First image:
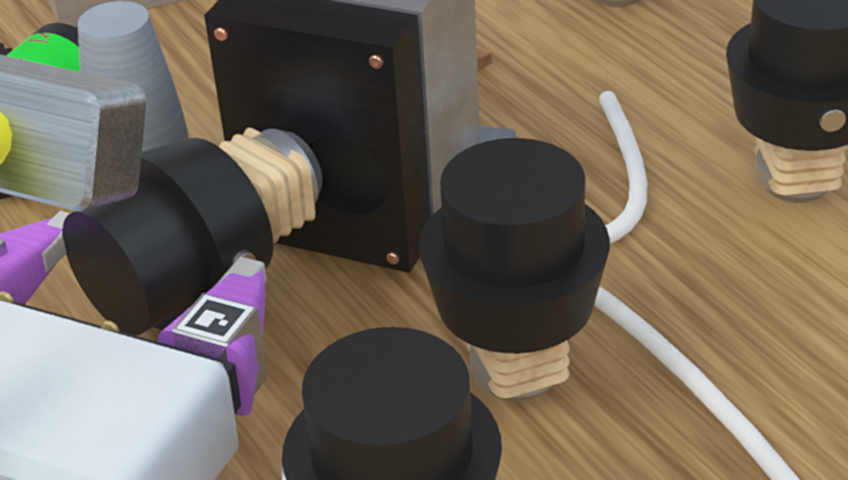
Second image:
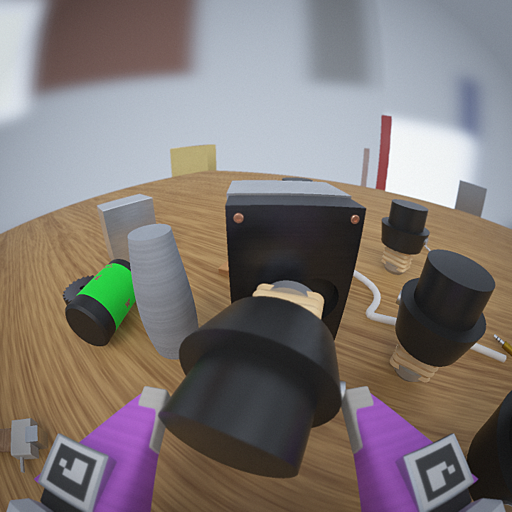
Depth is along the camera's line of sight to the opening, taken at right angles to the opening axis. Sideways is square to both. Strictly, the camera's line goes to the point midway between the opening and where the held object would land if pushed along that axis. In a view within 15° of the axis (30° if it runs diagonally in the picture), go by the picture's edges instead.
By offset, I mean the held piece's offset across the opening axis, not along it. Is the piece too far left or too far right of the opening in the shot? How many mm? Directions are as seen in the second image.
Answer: Left, 9.6 mm
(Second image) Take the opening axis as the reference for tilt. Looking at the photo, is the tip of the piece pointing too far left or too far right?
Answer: It's pointing too far right.
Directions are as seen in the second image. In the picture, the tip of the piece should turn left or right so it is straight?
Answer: left
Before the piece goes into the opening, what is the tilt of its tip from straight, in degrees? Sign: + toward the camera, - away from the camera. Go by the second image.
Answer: -10°
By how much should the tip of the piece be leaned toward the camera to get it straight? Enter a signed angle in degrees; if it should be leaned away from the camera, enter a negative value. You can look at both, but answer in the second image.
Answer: 10°
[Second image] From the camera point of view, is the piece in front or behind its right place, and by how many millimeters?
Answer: In front, 10.5 mm
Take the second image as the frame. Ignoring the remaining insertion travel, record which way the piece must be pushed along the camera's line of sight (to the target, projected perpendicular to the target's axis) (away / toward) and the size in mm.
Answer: Away, 10.5 mm
